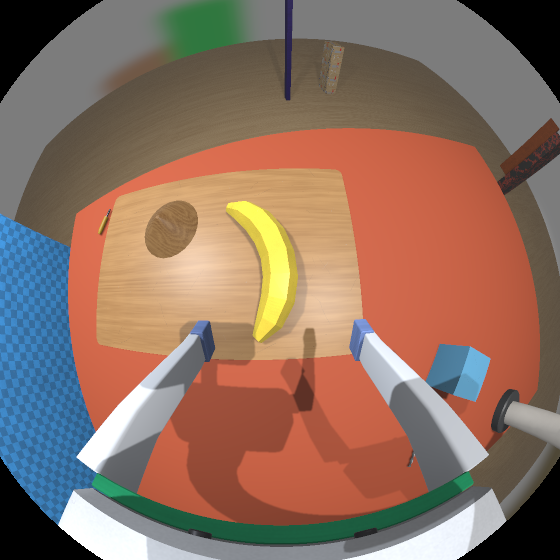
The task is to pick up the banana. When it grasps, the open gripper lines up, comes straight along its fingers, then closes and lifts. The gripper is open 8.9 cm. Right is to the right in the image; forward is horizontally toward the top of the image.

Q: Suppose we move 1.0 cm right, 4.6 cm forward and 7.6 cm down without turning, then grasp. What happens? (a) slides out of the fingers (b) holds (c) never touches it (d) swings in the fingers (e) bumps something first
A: b

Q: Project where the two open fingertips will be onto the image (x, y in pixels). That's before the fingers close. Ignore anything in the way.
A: (247, 284) and (334, 283)

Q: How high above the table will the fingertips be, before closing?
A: 1.2 cm
